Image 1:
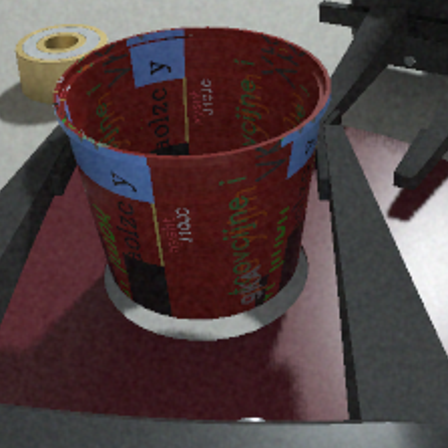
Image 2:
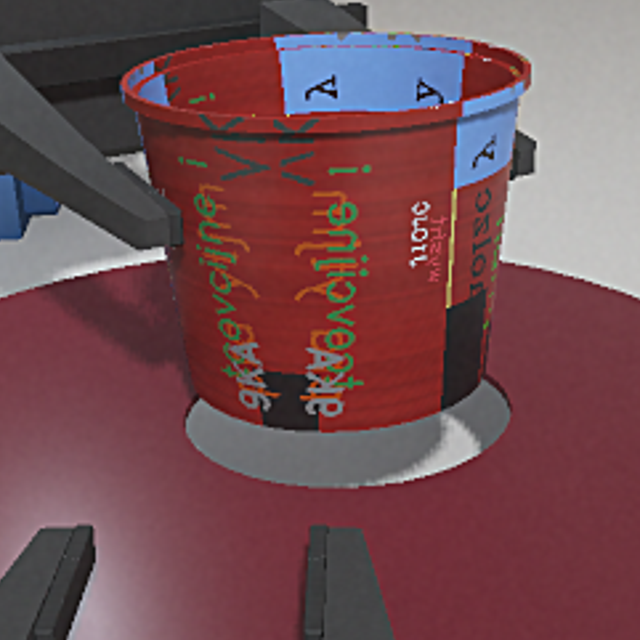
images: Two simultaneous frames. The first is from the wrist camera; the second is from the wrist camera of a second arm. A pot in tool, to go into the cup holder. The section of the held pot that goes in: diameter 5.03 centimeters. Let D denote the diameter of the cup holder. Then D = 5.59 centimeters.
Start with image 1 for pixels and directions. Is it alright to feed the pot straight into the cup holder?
Not yet. Move the pot 2.5 mm away from the camera. Then slide it straight in.
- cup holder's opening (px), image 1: (205, 265)
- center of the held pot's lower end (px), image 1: (203, 252)
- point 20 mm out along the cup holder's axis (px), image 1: (201, 207)
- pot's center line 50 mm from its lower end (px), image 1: (191, 84)
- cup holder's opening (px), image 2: (347, 407)
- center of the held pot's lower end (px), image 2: (338, 365)
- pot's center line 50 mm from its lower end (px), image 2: (326, 73)
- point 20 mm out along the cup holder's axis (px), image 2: (342, 299)
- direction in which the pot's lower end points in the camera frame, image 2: [0.03, 0.91, 0.40]
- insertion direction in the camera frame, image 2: [0.04, 0.91, 0.40]
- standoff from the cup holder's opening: 6.9 mm
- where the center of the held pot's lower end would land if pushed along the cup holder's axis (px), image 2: (340, 402)
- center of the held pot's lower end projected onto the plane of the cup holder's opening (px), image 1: (205, 271)
